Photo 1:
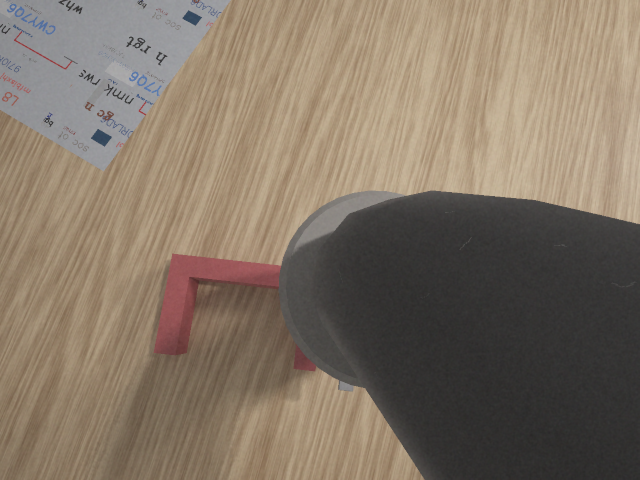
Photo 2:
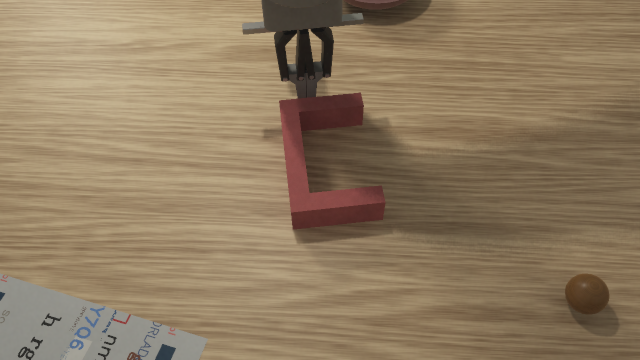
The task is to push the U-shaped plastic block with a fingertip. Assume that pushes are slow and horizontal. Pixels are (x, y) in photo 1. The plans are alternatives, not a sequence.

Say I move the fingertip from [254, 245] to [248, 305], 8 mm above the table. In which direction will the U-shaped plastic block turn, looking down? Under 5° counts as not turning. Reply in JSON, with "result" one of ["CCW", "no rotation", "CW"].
{"result": "no rotation"}

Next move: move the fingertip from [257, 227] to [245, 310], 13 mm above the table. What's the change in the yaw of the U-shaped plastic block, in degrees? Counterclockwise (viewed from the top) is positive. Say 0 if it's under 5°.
0

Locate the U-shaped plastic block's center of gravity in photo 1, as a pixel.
[246, 297]

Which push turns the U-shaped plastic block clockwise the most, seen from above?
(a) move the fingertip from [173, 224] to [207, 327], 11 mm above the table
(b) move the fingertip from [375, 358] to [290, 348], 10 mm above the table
(b)

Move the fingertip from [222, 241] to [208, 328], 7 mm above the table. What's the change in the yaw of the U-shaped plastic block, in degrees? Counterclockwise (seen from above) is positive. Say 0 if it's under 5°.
39

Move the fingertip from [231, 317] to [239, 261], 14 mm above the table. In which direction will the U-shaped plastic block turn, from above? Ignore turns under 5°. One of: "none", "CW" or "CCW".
CW
